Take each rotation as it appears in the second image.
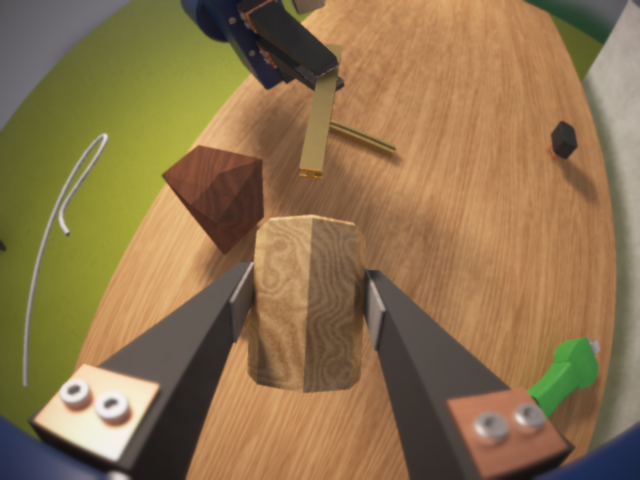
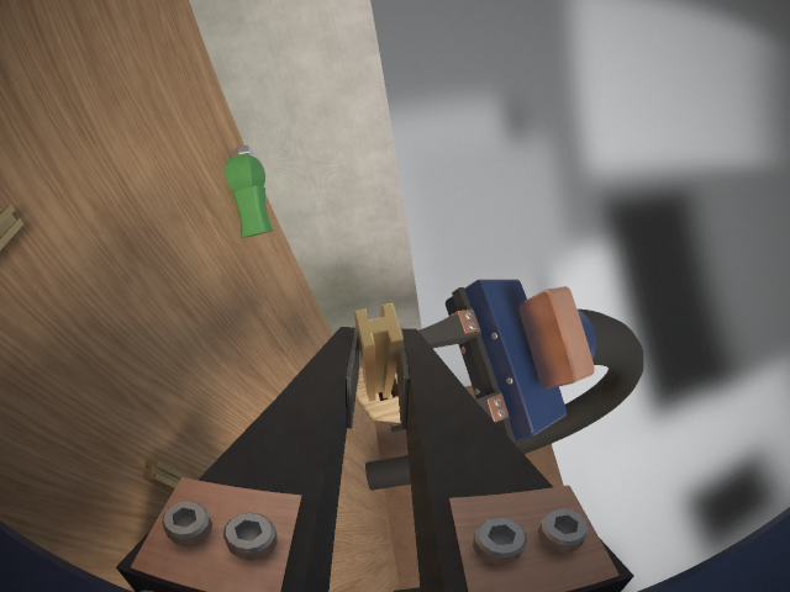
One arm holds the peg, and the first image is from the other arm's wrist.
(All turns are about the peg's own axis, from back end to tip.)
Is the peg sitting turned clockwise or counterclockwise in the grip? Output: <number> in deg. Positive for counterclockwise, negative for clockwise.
+15.2

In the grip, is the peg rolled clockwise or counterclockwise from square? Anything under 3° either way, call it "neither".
Counterclockwise
